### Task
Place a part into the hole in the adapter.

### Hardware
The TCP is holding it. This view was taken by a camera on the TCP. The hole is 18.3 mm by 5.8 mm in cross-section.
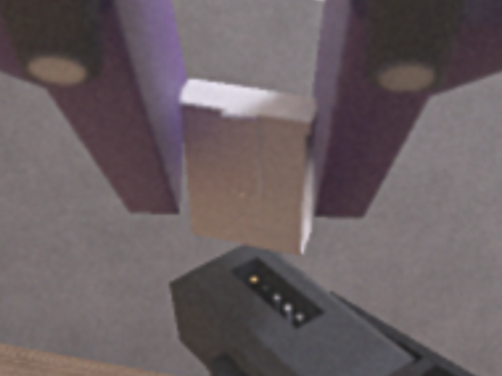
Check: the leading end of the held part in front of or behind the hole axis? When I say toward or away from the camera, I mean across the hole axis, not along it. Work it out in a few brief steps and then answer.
Leading end at (251, 234), hole at (275, 290)
Gap along the axis ≈ 7.8 mm
Pushed straight in, it lands at (254, 272)
Its miss has a component of 20.3 px away from the viewer
Scale that way ≈ 4.02 px/mm
Offset = 20.3 / 4.02 = 5.0 mm
Answer: behind
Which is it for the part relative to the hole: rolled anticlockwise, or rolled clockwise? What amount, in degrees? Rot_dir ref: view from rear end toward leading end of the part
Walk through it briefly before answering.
Across its leading end, its midline runs from (197, 224) to (305, 245)
Matched to the hole, that would run from (219, 205) to (285, 266)
So it's rolled about 37° anticlockwise
Answer: 37° anticlockwise
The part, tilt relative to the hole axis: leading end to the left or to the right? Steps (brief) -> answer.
Leading end at (251, 234)
20 mm back along its center line: (248, 131)
If it were straight, that would be at (240, 125)
The difference has a component of 8.1 px to the right
At about 6.91 px/mm, that's 8.1 / 6.91 = 1.2 mm
Its rear end leans asin(1.2 / 20) = 3° that way, so its leading end points to the left
Answer: left
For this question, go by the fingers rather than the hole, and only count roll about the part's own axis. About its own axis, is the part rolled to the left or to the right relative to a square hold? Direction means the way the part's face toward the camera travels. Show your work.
Across its leading end, its midline runs from (197, 224) to (305, 245)
Square in the fingers, that would run from (194, 234) to (307, 235)
So it's rolled about 15° to the left
Answer: left
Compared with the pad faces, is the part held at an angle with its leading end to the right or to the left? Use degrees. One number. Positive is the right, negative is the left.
1
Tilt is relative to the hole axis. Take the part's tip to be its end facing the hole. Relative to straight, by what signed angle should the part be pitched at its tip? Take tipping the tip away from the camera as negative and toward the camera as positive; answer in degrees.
+5°
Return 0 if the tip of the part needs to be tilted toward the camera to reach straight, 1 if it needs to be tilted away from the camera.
0
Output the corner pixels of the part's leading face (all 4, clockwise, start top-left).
(203, 213), (309, 234), (301, 257), (192, 235)
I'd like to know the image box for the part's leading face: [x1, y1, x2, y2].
[192, 213, 309, 257]
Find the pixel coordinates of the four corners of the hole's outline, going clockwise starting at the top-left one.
(229, 270), (257, 256), (326, 312), (296, 329)
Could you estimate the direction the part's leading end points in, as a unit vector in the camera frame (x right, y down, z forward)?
[0.00, 0.75, 0.66]
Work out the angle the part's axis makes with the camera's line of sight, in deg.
48
